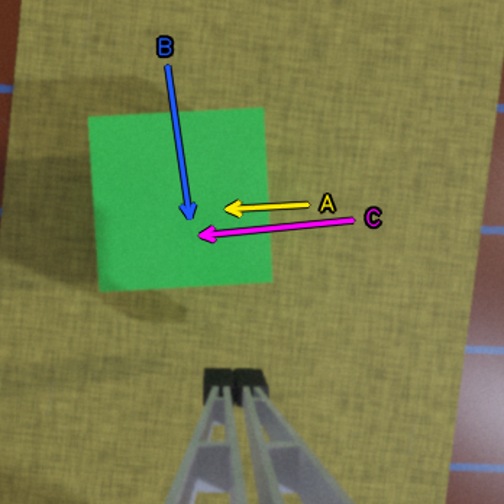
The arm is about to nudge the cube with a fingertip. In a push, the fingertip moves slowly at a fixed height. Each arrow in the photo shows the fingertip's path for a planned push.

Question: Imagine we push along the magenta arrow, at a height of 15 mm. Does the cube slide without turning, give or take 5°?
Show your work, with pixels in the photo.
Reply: The push goes from (352, 220) to (201, 235).
In the photo, it goes mostly left.
The center of mass is at (185, 205).
The push's line passes below the center of mass.
Pushing left, below the center of mass, turns it clockwise.
Answer: No
